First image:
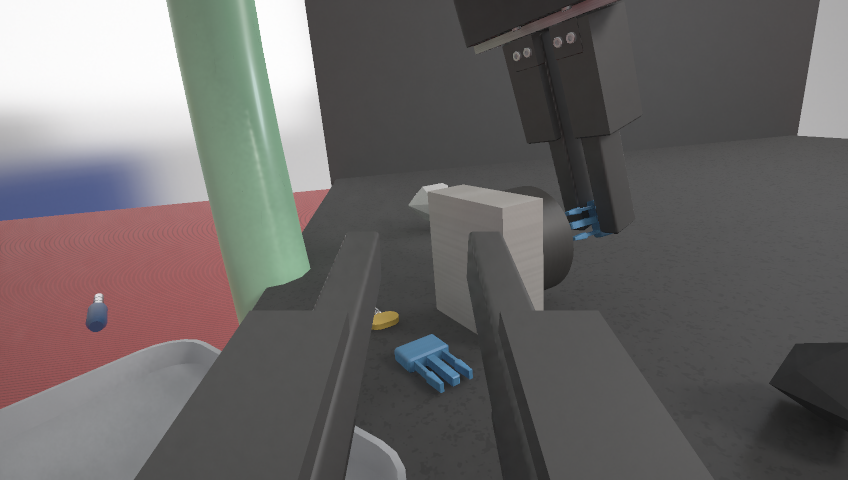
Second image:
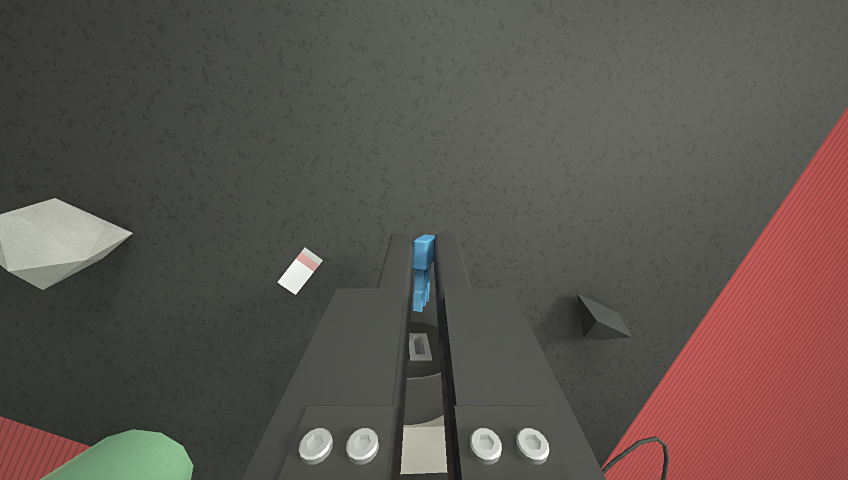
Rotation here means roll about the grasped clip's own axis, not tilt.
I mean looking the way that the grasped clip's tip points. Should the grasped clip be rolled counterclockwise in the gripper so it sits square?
yes
